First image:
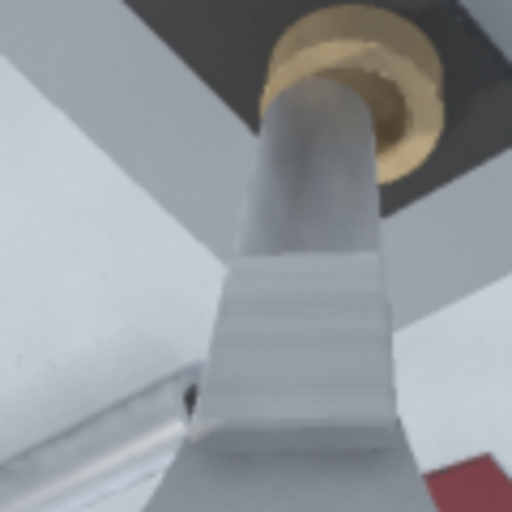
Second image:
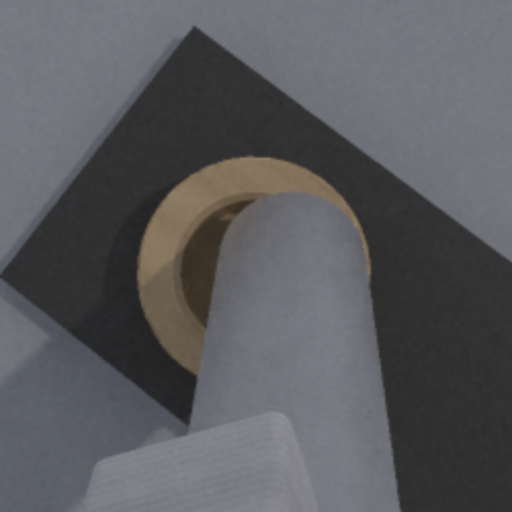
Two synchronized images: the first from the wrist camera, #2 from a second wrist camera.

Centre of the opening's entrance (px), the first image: [351, 118]
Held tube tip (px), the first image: [317, 133]
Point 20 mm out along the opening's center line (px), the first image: [343, 194]
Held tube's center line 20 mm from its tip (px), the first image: [314, 171]
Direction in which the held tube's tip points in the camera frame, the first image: [0.05, -0.22, 0.97]
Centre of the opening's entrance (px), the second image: [253, 272]
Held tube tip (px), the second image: [292, 262]
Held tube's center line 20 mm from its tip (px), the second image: [291, 313]
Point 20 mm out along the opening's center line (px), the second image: [243, 261]
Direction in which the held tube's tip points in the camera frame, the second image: [0.05, -0.22, 0.97]
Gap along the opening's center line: 5.1 mm
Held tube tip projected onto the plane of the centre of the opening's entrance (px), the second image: [293, 265]
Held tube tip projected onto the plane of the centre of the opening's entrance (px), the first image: [320, 114]

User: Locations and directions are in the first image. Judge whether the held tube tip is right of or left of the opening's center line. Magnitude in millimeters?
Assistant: 5.2 mm left

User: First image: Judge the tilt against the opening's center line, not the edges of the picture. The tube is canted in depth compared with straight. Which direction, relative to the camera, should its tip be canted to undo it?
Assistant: Toward the camera

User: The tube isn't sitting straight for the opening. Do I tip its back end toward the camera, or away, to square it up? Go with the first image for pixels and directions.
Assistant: Away

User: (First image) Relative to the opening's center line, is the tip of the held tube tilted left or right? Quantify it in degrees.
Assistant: 2° left
